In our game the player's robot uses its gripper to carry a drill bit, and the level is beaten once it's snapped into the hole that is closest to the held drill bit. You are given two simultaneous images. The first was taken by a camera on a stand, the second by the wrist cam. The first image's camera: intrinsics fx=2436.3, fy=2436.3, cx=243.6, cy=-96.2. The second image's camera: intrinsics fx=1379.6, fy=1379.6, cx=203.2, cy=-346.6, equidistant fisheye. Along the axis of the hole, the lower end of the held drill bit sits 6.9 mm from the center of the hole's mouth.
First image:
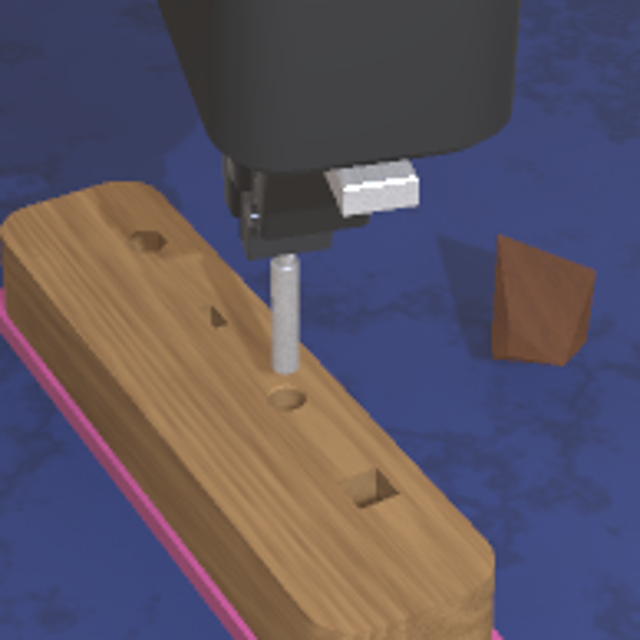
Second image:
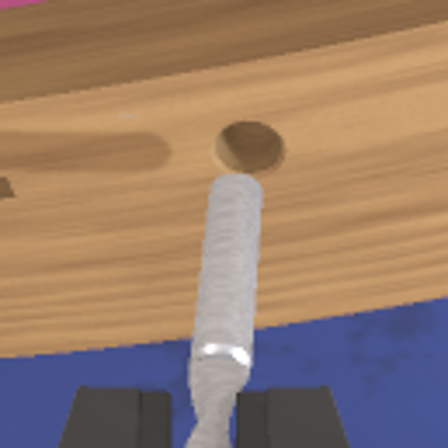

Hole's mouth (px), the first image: (286, 397)
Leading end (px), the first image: (285, 367)
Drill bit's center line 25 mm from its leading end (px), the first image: (284, 265)
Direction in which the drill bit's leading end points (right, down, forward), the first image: [0.01, 0.89, 0.45]
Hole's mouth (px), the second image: (247, 150)
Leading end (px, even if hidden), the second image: (236, 189)
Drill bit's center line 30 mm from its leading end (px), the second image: (217, 398)
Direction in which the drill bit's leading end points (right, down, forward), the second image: [0.07, -0.30, 0.95]
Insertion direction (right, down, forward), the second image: [0.07, -0.30, 0.95]
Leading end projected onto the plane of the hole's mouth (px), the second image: (239, 149)
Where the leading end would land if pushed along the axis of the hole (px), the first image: (285, 394)
